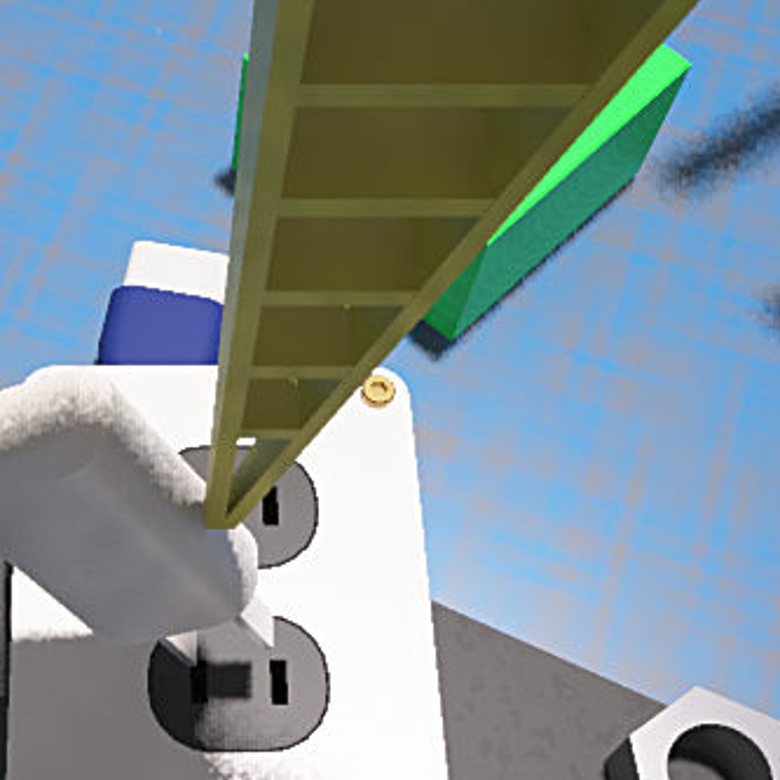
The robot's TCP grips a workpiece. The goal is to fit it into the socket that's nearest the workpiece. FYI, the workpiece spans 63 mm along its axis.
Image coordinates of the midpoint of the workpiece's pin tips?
(231, 640)

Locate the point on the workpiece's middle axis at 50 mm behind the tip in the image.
(60, 477)

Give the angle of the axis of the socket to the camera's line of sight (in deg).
20°

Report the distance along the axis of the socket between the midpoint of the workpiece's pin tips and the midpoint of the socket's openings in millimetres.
11.7 mm

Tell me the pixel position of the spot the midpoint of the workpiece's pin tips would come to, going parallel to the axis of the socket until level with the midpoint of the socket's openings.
(226, 665)

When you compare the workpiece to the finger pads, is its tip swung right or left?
right

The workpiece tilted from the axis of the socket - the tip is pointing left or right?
right

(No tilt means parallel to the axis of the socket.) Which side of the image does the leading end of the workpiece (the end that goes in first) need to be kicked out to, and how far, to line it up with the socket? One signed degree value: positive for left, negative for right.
30°

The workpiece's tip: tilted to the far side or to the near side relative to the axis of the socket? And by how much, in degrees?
0°

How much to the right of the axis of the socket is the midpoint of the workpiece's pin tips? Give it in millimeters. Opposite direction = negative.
-2.5

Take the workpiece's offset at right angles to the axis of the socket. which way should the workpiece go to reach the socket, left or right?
right

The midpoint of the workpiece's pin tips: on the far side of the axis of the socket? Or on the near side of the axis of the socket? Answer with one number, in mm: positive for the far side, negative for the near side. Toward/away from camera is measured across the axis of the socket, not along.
2.1

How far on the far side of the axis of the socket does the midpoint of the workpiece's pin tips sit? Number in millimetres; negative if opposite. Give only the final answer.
2.1

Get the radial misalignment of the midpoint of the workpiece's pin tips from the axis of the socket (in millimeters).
3.3 mm
